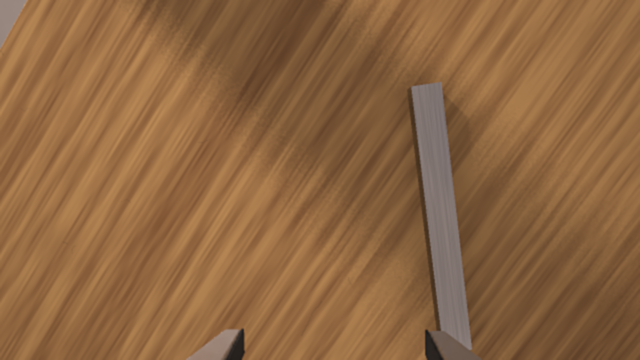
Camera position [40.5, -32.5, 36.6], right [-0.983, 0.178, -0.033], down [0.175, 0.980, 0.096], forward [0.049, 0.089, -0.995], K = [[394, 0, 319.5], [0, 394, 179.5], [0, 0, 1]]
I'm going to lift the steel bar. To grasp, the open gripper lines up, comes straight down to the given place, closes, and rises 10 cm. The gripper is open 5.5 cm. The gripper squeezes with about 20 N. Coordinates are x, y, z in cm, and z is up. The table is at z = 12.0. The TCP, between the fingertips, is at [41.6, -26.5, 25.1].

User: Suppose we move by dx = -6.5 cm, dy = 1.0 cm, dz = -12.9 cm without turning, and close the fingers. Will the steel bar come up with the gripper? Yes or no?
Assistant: Yes

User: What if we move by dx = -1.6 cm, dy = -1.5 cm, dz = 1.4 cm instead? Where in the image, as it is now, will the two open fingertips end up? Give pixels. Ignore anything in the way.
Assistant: [282, 303] and [490, 304]

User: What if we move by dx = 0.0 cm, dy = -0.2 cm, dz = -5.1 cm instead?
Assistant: [269, 277] and [396, 278]

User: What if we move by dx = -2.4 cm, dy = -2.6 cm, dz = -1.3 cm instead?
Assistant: [309, 234] and [477, 234]
